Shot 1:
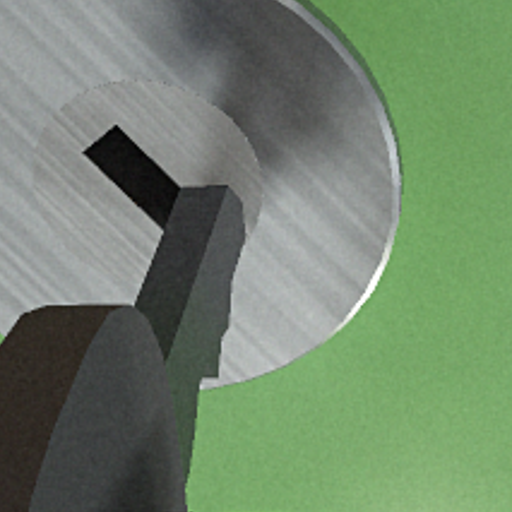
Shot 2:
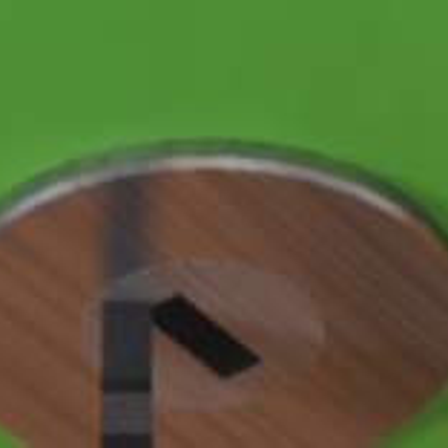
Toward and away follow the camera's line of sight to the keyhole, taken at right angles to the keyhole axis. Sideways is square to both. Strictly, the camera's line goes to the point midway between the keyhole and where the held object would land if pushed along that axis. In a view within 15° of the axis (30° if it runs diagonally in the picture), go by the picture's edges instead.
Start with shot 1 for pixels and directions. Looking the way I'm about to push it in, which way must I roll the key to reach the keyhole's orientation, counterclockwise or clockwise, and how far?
Counterclockwise, 38°.
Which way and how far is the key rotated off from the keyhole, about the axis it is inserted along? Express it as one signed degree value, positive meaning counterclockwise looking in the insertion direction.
-38°
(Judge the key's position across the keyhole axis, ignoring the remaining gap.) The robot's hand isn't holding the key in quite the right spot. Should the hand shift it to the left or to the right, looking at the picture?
It should shift it to the left.
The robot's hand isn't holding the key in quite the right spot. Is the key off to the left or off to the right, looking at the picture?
It's off to the right.
